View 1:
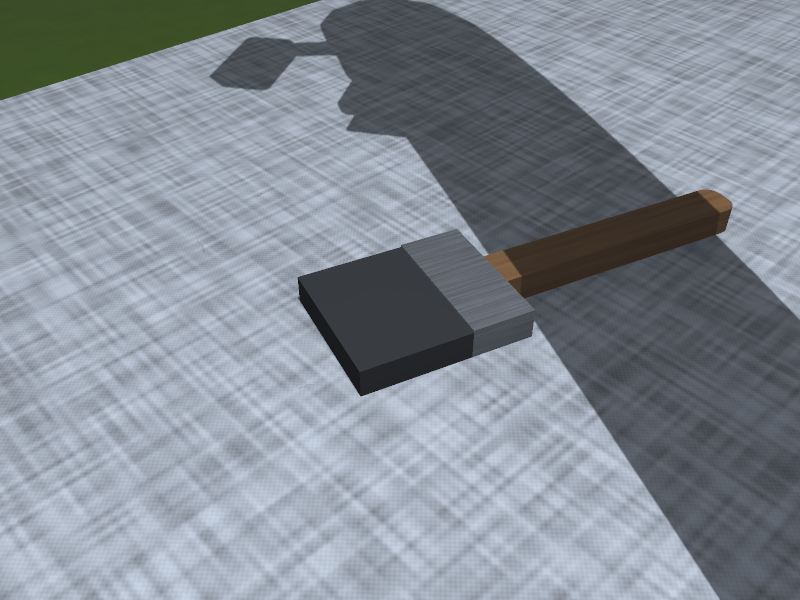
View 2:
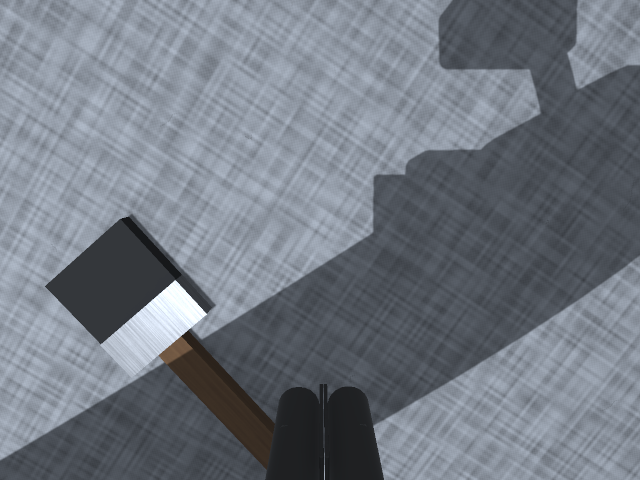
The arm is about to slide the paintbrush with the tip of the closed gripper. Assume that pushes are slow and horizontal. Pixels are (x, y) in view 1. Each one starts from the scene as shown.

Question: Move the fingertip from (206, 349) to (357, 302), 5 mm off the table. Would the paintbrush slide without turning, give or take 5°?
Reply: Yes.

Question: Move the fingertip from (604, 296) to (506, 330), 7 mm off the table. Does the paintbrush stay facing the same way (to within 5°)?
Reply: No.

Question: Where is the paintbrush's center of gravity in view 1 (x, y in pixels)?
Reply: (491, 280)

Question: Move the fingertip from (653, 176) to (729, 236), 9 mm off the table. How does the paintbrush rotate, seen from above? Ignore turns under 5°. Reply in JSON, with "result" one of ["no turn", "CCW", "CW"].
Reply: {"result": "CW"}

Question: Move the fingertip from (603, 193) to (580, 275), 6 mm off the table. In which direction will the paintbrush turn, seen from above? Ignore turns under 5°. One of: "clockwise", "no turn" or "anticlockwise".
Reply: clockwise

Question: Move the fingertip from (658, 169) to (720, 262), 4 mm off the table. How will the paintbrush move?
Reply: It slides, and turns clockwise by about 20° (seen from above).

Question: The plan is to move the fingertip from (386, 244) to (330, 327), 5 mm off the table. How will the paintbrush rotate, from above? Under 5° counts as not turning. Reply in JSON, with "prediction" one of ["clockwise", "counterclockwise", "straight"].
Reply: {"prediction": "counterclockwise"}

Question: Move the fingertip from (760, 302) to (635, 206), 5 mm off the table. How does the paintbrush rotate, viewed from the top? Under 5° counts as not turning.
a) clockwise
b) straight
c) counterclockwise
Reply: c

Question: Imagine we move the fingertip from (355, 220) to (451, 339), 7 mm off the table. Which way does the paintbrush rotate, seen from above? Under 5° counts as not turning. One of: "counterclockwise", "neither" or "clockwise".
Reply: counterclockwise

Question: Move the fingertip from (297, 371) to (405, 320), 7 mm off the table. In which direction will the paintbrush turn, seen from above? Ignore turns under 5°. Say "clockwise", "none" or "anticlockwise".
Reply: none

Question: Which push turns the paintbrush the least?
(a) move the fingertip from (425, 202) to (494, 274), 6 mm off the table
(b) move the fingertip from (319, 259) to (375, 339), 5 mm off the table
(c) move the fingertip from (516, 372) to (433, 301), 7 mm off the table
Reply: (a)

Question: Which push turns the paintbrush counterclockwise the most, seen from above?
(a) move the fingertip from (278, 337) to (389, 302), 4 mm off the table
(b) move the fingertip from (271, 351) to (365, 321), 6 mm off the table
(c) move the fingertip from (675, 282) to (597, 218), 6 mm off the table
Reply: (c)

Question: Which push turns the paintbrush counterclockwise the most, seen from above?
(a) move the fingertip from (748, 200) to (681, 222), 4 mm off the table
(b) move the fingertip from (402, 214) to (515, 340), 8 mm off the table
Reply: (b)
